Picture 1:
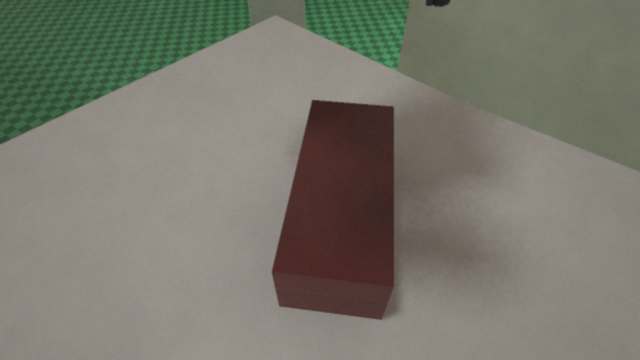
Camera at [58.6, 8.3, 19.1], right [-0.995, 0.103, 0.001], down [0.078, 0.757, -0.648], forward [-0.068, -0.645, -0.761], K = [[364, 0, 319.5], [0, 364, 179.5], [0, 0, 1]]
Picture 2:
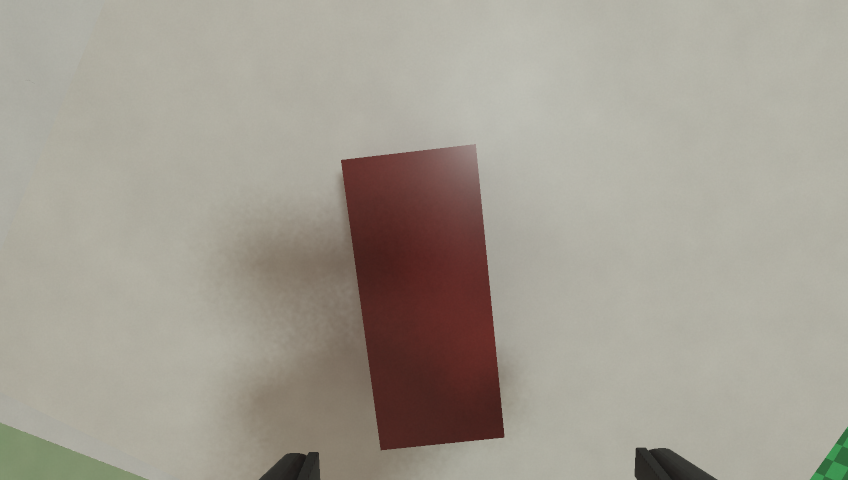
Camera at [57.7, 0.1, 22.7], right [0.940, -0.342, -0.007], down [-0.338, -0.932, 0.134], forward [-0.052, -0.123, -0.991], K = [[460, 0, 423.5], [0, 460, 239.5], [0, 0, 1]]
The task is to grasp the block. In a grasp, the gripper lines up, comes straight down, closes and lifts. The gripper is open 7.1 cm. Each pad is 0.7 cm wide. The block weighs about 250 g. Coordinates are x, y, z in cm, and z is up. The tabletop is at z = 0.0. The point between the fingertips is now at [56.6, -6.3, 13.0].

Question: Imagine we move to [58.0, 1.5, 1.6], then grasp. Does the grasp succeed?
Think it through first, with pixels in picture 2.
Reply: Open fingertips: [343, 146] and [501, 142]
Their height above the table: 1.6 cm
Way in: clear.
The fingers overlap it by 2.5 cm from their tips.
They meet a corner or a slope.
That's too steep for friction to hold.
Answer: No

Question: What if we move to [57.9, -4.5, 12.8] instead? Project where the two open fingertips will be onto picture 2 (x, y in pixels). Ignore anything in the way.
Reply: [346, 370] and [661, 366]

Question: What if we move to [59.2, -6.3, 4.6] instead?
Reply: [428, 316] and [603, 313]
